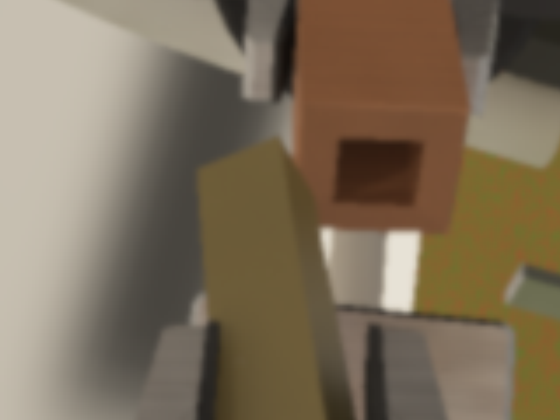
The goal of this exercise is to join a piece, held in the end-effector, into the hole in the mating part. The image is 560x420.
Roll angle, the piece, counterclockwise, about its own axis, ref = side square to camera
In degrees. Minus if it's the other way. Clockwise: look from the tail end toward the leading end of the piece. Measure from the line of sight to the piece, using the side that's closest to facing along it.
19

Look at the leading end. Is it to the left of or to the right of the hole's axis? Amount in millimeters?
13 mm left

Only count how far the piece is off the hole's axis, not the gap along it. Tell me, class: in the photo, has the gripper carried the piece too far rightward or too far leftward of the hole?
It has carried it too far leftward.

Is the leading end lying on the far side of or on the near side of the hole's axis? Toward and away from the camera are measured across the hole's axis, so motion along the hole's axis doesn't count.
near side

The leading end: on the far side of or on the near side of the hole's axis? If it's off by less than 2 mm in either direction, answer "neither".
near side

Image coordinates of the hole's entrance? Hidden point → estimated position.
[377, 172]

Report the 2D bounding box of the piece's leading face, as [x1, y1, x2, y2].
[196, 135, 314, 227]

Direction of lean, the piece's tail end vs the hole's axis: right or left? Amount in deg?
7° right

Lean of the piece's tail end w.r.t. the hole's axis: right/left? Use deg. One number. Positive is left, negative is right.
-7

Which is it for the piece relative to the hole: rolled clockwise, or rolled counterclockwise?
counterclockwise

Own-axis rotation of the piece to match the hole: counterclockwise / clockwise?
clockwise

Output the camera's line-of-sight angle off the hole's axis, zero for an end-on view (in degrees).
40

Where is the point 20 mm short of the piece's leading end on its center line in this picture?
[275, 325]

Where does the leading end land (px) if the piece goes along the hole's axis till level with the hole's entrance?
[258, 134]

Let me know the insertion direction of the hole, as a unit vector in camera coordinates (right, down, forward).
[0.00, -0.59, 0.81]

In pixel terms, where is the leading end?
[256, 182]

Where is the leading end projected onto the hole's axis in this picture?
[381, 221]
